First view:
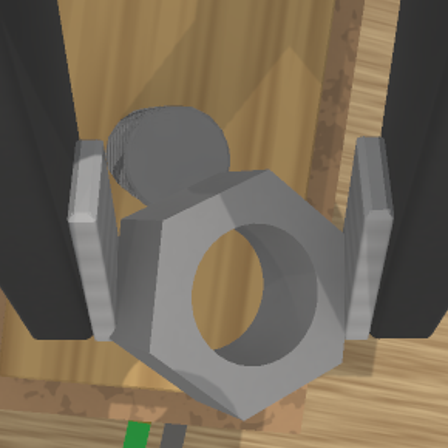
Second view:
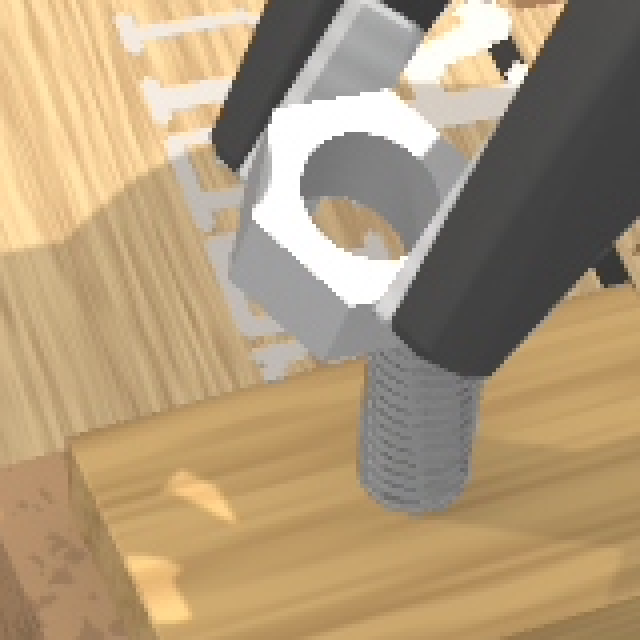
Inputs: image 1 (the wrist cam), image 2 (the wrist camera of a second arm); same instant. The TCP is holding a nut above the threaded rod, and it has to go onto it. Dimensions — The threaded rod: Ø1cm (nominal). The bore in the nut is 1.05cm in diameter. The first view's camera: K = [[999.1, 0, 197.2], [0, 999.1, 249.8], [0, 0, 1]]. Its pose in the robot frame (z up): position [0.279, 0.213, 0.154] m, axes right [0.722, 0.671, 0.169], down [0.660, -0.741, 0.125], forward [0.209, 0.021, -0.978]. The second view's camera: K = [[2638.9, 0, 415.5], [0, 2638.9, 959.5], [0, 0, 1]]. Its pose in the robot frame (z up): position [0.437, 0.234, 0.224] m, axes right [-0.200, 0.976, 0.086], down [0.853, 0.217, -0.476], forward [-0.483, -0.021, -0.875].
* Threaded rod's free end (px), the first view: (178, 160)
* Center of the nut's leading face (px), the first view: (206, 286)
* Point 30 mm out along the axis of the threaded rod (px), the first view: (253, 178)
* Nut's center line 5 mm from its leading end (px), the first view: (234, 291)
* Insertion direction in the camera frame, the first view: [-0.17, -0.13, 0.98]
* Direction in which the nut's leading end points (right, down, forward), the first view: [-0.42, -0.04, 0.90]
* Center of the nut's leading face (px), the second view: (340, 258)
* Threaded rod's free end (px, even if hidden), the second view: (433, 302)
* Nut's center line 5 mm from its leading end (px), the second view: (357, 222)
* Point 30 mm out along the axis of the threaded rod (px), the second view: (473, 2)
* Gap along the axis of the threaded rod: 10.3 mm
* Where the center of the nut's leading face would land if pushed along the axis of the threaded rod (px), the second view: (332, 352)
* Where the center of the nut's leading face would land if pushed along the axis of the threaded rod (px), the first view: (186, 268)
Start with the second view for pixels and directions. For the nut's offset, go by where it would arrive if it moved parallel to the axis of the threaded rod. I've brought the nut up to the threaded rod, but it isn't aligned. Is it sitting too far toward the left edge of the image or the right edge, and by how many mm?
The left edge, 7.5 mm
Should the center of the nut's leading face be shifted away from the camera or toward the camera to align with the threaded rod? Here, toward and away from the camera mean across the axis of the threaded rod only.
Away
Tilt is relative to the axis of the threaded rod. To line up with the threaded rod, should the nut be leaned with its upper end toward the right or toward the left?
Its upper end should be leaned toward the left.
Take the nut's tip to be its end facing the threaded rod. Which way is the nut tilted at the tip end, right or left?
Left
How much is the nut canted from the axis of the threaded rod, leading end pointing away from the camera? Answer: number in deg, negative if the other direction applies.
+10
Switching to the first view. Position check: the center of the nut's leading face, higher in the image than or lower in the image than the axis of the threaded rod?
Lower
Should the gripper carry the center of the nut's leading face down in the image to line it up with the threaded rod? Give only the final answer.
No
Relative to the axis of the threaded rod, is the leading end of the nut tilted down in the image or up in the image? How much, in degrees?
Down, 4°
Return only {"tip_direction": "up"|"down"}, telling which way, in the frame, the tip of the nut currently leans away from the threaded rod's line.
{"tip_direction": "down"}
